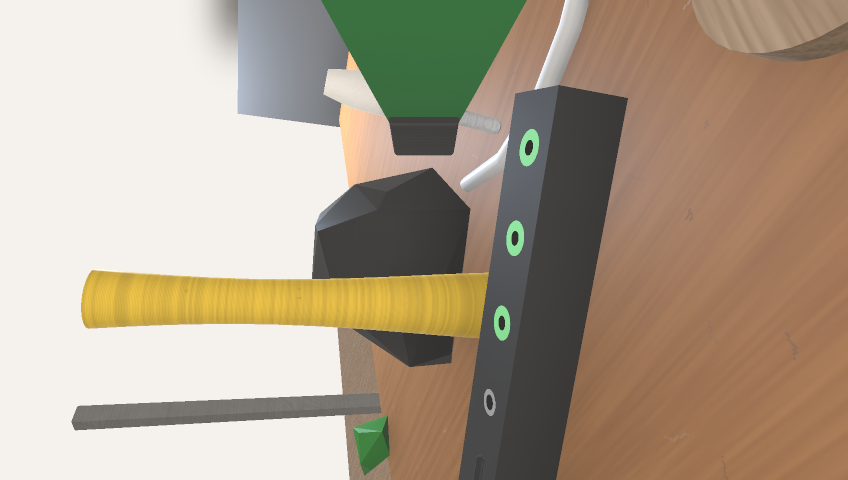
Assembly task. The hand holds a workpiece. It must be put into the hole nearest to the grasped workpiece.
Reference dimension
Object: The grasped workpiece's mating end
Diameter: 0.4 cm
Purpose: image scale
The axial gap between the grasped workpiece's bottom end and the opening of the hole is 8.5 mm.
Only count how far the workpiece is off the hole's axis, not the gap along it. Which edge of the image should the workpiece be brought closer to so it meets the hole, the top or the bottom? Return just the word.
bottom
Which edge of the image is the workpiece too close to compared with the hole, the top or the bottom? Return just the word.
top
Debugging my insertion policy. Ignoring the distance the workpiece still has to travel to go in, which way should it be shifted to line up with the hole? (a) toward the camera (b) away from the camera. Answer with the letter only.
a
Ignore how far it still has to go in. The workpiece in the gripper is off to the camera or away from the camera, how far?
Away from the camera, 2.5 mm.
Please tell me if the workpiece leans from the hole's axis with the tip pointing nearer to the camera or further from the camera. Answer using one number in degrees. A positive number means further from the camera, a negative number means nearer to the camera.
-3.7
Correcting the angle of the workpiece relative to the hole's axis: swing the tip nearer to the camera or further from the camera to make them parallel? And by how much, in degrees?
further, 3.7°
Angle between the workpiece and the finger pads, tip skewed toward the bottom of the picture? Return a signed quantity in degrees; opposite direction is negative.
6.9
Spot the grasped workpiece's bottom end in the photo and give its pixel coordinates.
(499, 127)
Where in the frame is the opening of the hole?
(529, 147)
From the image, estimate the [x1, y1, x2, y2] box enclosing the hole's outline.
[525, 139, 533, 155]
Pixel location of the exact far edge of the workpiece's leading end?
(497, 127)
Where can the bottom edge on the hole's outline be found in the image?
(527, 155)
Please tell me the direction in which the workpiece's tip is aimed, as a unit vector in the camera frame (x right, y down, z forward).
[0.95, 0.17, 0.27]
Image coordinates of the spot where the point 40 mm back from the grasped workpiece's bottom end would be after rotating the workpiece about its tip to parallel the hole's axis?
(349, 105)
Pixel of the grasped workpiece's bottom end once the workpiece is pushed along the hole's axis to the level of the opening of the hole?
(527, 131)
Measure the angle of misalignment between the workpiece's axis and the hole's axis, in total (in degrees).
7.0°
